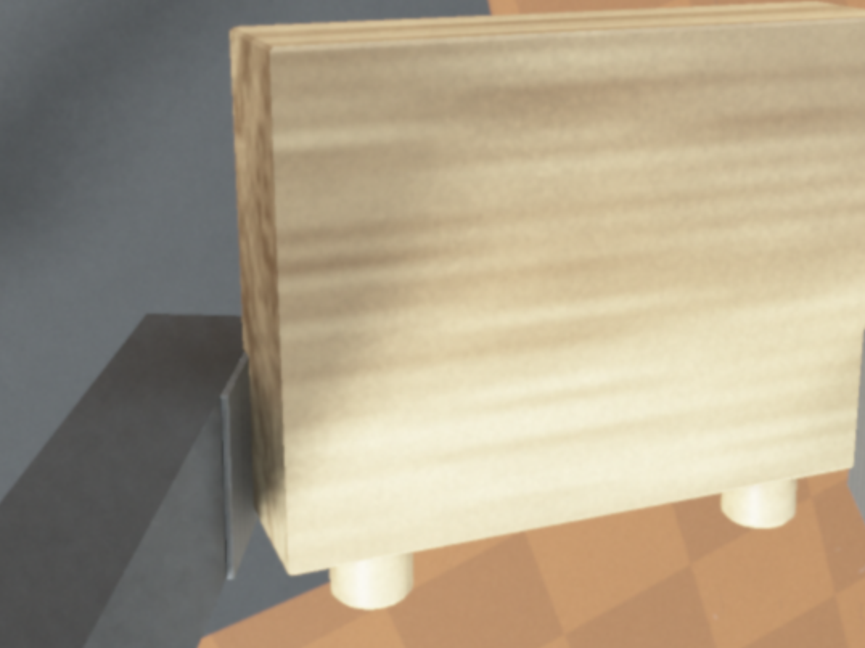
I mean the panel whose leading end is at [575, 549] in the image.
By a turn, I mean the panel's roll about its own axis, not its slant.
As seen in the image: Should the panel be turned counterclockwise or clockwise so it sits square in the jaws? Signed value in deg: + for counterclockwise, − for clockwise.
-23
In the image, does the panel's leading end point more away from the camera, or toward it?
Away
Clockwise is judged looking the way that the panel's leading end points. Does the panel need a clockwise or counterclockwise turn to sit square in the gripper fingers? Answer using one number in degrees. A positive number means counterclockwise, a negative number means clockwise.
-23
